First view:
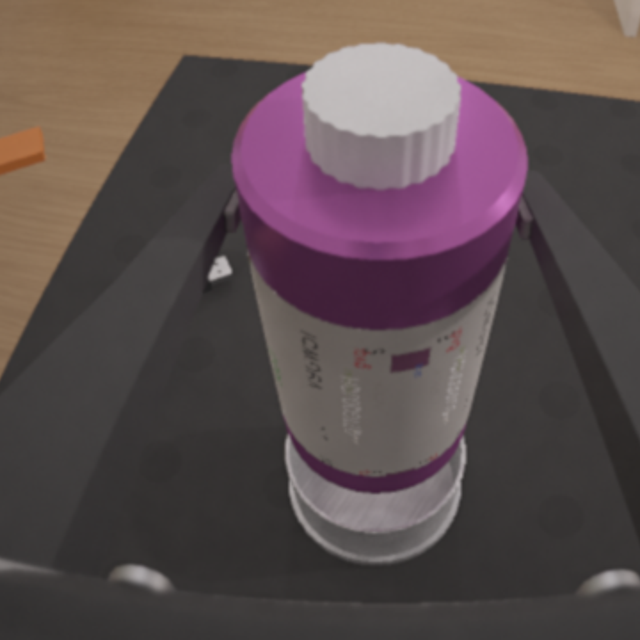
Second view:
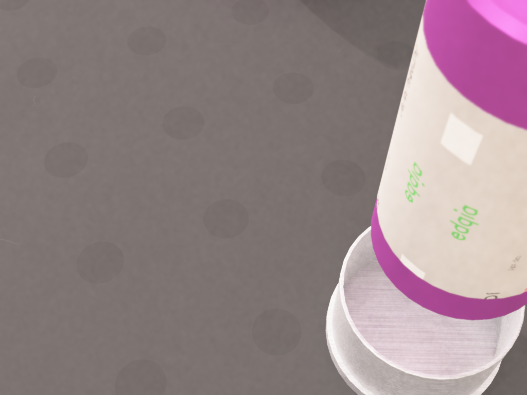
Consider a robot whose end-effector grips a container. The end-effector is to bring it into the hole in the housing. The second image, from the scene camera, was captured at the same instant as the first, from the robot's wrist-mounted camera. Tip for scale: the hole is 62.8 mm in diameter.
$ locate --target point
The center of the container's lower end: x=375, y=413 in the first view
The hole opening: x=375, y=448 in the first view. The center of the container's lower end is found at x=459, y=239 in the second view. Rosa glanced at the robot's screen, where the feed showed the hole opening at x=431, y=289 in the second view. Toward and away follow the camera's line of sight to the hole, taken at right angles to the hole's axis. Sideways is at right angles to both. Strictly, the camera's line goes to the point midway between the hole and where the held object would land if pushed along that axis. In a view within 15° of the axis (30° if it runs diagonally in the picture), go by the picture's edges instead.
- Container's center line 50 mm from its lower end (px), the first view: x=376, y=327
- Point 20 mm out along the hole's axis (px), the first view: x=375, y=424
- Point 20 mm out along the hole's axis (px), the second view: x=443, y=263
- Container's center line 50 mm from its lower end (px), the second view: x=502, y=146
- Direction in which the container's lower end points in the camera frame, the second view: [-0.01, 0.53, 0.85]
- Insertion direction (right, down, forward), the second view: [-0.01, 0.53, 0.85]
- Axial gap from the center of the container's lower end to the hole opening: 34.2 mm
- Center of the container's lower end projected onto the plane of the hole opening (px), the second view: x=438, y=285
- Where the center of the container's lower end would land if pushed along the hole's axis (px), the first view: x=375, y=455
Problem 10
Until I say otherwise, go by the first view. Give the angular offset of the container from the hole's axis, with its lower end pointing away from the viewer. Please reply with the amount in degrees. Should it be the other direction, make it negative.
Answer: 0
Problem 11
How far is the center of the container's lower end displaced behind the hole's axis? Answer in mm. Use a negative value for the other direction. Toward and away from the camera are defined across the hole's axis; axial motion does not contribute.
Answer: -2.7
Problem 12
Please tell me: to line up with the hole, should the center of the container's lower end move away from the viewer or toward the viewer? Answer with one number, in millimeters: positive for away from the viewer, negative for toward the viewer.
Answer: 2.7
